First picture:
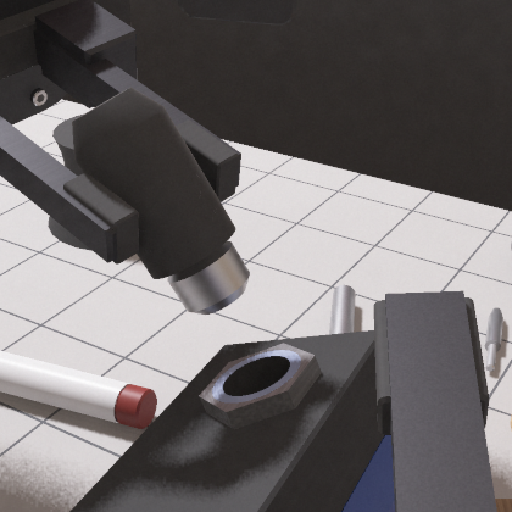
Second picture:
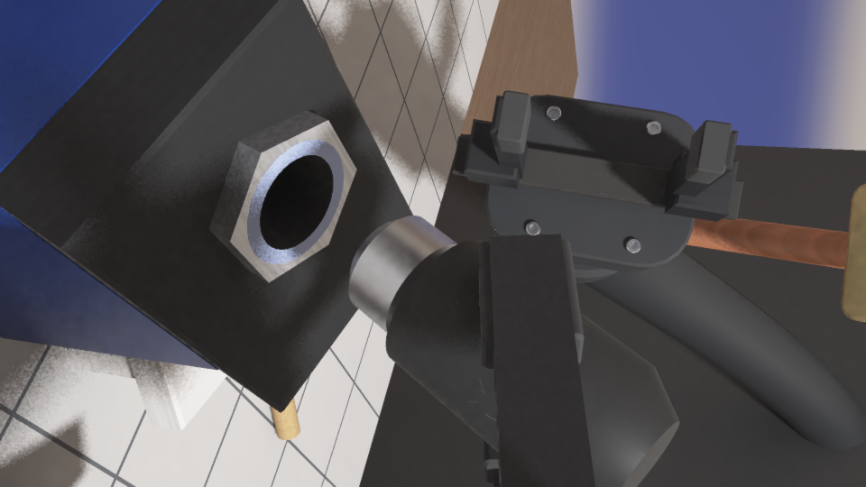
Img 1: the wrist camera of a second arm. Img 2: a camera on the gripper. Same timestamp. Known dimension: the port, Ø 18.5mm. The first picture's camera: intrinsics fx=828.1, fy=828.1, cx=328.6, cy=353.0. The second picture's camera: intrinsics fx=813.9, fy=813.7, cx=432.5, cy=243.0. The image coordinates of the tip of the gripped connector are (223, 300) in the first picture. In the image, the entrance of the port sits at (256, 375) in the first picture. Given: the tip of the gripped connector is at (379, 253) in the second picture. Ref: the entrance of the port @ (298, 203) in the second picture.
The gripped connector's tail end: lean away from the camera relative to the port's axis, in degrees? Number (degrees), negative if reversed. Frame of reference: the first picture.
4

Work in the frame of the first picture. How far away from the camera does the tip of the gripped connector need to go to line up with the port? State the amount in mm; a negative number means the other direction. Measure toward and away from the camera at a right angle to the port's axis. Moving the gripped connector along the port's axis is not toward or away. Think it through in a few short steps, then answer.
The first picture: leading end at (223, 300), port at (256, 375)
The second picture: leading end at (379, 253), port at (298, 203)
Let g be the gap along the axis, d the offset away from the first picture's camera, and s the offset to the right in the first picture
s ≈ 0.1 mm
In the first picture it looks 20.4 mm out along the axis: 0.91 g + 0.42 d = 20.4
In the second picture it looks 15.5 mm out along the axis: 0.8 g - 0.54 d - 0.24 s = 15.5
Solving: g = 21.2 mm, d = 2.7 mm
Answer: -2.7

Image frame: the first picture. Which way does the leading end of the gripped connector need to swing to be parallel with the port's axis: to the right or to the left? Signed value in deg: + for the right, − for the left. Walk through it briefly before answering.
Leading end at (223, 300)
50 mm back along its center line: (109, 116)
If it were straight, that would be at (137, 103)
The difference has a component of 31.3 px to the left
At about 4.52 px/mm, that's 31.3 / 4.52 = 6.9 mm
Its tail end leans asin(6.9 / 50) = 8° that way, so its leading end points to the right
Answer: -8
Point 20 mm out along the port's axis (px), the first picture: (226, 307)
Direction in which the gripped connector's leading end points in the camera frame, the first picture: [0.47, 0.80, 0.38]
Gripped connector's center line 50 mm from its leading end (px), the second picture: (627, 451)
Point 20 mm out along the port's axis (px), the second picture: (383, 248)
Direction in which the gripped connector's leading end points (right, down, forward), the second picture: [-0.71, -0.54, 0.45]
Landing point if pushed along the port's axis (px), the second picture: (287, 203)
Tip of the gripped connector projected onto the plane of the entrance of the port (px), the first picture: (255, 371)

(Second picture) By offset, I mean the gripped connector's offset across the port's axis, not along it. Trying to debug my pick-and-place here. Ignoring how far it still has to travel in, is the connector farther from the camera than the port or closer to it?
Closer

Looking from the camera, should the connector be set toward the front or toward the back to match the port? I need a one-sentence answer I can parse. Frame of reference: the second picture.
It should be set toward the back.
